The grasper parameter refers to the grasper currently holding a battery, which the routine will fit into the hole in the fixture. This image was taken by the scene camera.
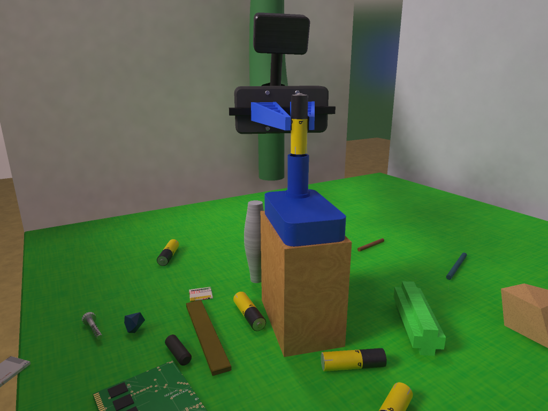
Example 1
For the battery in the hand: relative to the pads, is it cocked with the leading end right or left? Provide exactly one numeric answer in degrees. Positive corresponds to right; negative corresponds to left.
0

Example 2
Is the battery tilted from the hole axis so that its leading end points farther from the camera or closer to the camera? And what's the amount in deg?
0 degrees

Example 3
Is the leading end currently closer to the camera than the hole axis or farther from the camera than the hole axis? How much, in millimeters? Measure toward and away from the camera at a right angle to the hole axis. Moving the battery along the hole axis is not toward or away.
Hard to tell from this view: probably between 10 mm closer and 9 mm farther. A closer look or another angle would help.
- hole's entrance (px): (298,155)
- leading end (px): (298,153)
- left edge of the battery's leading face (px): (290,153)
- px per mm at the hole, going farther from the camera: 0.2
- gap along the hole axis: 2 mm
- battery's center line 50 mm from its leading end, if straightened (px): (299,94)
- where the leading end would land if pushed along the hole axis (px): (298,155)
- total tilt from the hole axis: 0 degrees
